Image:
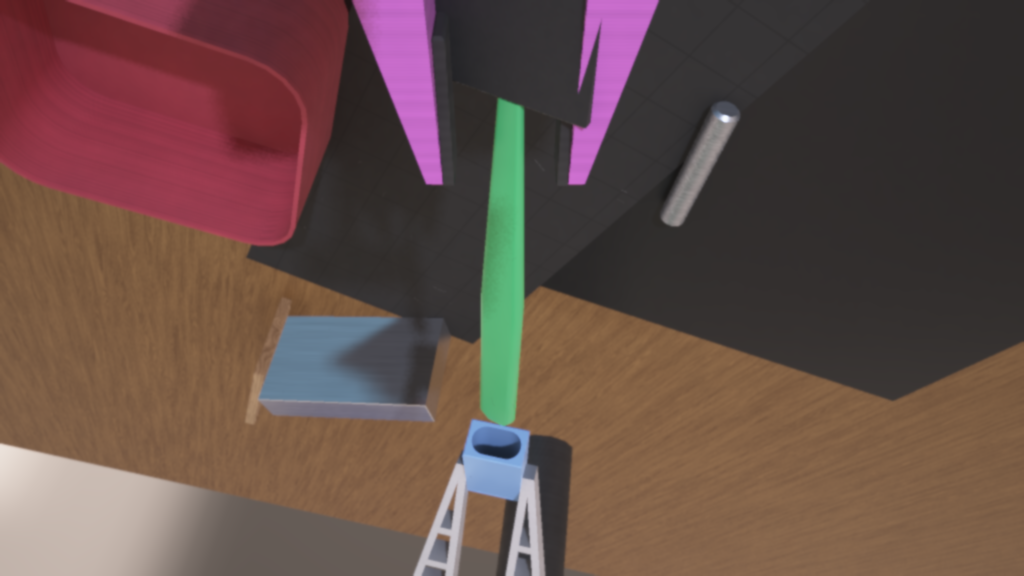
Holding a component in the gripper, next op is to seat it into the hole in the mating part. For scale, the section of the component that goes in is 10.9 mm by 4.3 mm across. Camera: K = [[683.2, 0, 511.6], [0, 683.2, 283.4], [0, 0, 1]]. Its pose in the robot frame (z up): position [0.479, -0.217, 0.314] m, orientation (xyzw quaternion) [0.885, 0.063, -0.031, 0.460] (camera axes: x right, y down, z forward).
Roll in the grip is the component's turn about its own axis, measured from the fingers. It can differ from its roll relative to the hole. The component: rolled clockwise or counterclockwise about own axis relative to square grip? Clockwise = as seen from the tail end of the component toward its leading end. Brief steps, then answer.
Across its leading end, its midline runs from [487, 414] to [506, 424]
Square in the fingers, that would run from [486, 418] to [508, 419]
So it's rolled about 30° clockwise
=> clockwise
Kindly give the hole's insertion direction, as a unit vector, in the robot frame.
[0.07, -1.00, -0.03]
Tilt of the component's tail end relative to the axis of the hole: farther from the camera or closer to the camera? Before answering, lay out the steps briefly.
If it were straight, the component would be seen about 22° from end-on
It's seen about 30° from end-on
Its tail end leans 30 - 22 = 8° farther from the camera, so its leading end points closer to the camera
=> farther
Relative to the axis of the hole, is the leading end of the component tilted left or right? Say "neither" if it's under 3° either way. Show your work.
Leading end at [497, 419]
50 mm back along its center line: [501, 313]
If it were straight, that would be at [495, 337]
The difference has a component of 6.6 px right
At about 4.22 px/mm, that's 6.6 / 4.22 = 1.6 mm
Its tail end leans asin(1.6 / 50) = 2° that way, so its leading end points left
=> neither
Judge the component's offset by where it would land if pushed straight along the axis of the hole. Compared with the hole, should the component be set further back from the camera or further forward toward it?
Further back
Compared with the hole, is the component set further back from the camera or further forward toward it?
Further forward
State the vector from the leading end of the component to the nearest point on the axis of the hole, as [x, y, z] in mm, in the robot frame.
[-0.6, 0.0, -0.7]
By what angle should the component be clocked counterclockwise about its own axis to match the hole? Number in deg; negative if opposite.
18
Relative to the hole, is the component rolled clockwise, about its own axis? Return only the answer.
yes
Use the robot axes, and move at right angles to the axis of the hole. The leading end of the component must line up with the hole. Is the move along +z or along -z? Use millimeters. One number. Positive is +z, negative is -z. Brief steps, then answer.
Move right ≈ -0.4 mm, along [0.99, 0.07, -0.15]
Move farther from the camera ≈ 0.8 mm, along [-0.15, 0.02, -0.99]
z: -0.4 × -0.15 + 0.8 × -0.99 = -0.7 mm
=> -0.7
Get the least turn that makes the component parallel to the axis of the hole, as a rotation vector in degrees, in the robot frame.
[8, 1, 1]
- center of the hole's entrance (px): [496, 442]
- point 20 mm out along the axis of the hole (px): [495, 418]
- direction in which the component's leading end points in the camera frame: [-0.04, 0.65, 0.76]
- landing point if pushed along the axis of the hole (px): [497, 445]
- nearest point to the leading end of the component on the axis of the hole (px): [495, 416]
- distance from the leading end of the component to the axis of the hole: 0.9 mm
